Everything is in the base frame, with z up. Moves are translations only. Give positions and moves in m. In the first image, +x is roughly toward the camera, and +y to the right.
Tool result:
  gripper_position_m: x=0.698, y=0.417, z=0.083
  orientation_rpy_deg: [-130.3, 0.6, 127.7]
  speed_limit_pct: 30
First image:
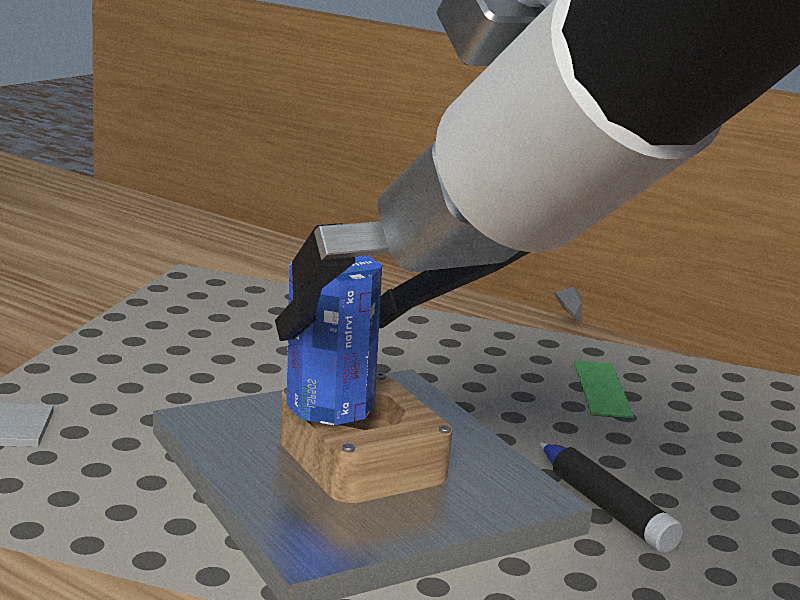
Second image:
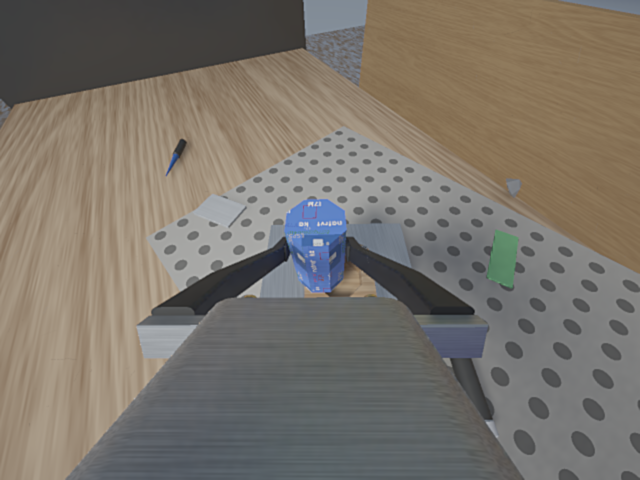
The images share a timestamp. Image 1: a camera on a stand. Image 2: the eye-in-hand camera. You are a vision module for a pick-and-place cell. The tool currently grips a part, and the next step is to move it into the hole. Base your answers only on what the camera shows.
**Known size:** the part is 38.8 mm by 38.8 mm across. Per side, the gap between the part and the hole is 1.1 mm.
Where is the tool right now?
x=0.698, y=0.417, z=0.083
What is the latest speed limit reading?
30%
